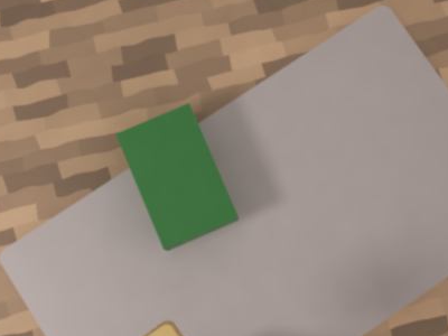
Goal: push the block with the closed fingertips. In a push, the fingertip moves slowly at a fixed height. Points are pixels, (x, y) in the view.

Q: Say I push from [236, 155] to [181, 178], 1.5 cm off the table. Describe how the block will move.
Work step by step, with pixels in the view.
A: In the view, it goes mostly left.
The center of mass is at [178, 178].
The push's line passes through the center of mass.
Pushing left, through the center of mass, slides it with almost no turn.
Answer: It slides along with almost no turn.
